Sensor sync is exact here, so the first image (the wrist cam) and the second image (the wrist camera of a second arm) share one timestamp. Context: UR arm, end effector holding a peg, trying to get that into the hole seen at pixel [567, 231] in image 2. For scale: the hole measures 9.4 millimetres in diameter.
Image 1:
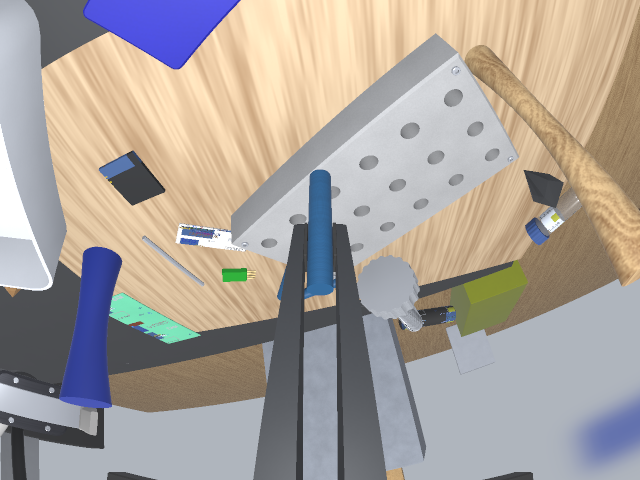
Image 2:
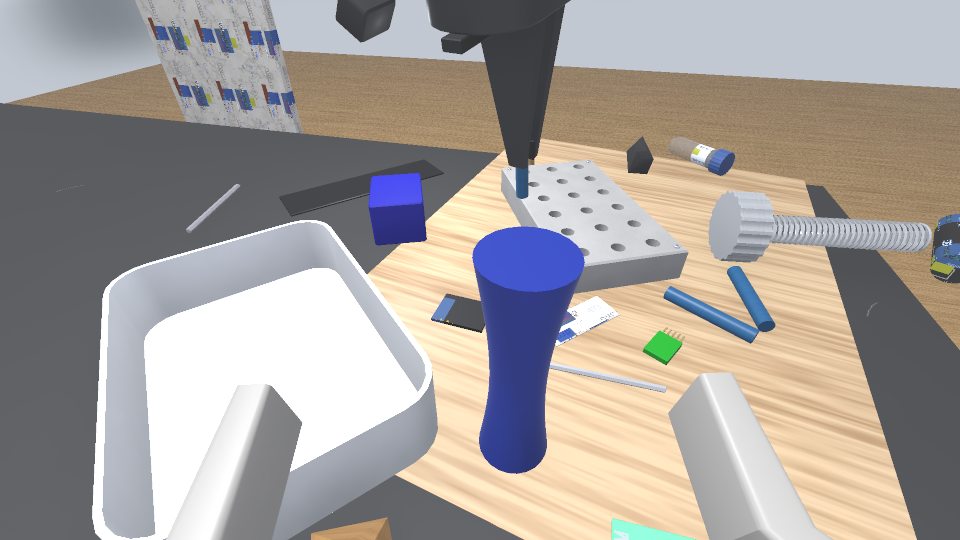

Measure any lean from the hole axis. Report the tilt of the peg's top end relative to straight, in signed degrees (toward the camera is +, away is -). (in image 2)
+9°

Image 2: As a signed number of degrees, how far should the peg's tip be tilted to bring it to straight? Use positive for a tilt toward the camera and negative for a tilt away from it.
+9°

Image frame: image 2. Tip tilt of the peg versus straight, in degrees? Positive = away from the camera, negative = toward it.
+9°

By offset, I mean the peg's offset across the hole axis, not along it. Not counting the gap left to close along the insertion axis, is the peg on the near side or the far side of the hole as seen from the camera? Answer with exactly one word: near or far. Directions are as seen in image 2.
far

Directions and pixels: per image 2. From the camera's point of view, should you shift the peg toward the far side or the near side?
The near side

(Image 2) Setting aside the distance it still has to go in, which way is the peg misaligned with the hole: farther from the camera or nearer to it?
Farther

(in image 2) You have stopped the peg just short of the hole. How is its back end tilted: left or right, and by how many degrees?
Left, 3°

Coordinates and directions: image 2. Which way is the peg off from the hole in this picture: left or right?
left

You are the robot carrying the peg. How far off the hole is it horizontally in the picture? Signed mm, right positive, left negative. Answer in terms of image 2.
-34.1 mm

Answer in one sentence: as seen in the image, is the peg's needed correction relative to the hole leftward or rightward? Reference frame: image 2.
Its needed correction is rightward.
